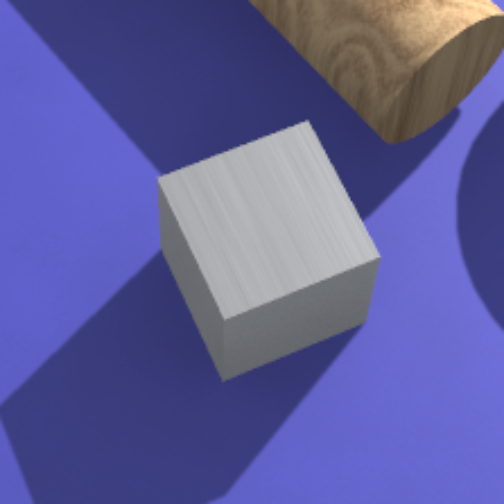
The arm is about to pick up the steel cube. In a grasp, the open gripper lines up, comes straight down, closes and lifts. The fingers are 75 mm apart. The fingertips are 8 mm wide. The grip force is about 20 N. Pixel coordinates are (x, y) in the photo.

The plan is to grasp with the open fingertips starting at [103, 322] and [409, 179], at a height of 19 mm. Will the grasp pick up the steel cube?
Yes
